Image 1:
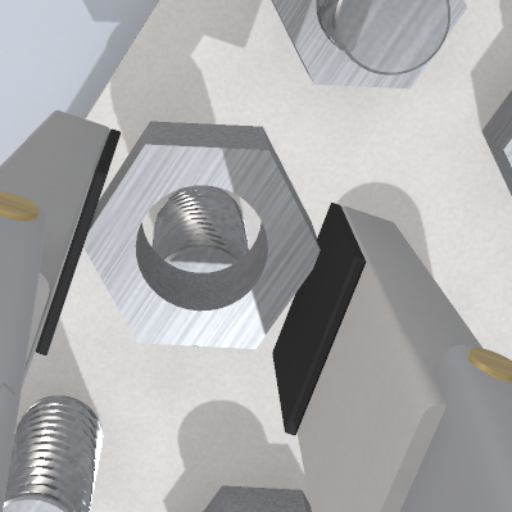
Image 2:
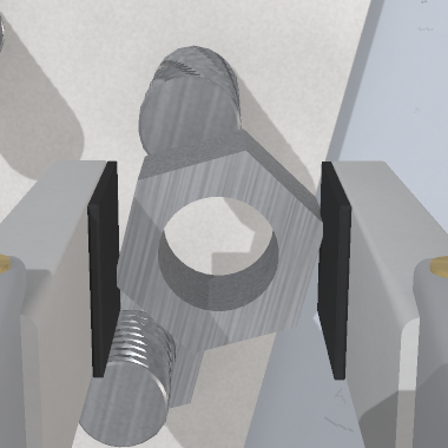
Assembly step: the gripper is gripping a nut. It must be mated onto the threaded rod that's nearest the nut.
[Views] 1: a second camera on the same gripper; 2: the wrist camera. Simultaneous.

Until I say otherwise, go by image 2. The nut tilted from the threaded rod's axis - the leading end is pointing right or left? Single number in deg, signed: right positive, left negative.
0
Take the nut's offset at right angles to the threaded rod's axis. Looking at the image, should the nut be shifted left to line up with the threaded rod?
Yes
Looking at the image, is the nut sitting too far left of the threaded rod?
No
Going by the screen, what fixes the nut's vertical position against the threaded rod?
Bring it higher
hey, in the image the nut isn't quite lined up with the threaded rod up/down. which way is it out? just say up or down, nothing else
down
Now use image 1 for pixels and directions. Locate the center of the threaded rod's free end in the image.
(200, 298)
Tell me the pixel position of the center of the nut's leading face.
(201, 216)
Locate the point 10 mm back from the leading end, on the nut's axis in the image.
(201, 239)
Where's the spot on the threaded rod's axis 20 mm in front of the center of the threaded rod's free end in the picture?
(200, 357)
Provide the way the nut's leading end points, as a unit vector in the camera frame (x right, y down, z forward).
[0.03, -0.24, 0.97]
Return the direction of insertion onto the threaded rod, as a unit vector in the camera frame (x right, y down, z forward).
[0.03, -0.24, 0.97]
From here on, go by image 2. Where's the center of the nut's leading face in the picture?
(218, 223)
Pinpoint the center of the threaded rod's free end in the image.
(189, 127)
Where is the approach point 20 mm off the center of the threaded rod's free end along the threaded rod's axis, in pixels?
(184, 160)
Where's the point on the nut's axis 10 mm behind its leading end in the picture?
(218, 246)
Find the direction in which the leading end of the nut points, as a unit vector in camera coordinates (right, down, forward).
[0.03, -0.24, 0.97]
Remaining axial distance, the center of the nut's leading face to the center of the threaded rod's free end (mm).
5.5 mm
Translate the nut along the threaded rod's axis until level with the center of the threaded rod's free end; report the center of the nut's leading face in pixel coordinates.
(218, 212)
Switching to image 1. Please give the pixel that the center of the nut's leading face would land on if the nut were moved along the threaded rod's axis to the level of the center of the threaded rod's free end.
(201, 204)
